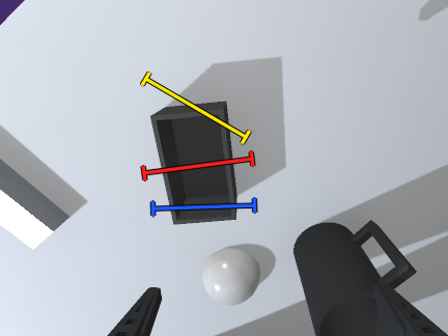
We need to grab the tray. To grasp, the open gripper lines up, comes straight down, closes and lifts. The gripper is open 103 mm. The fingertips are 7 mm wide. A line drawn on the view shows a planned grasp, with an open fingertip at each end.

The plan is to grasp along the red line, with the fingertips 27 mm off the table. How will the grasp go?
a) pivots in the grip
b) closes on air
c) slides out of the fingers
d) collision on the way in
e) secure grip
e
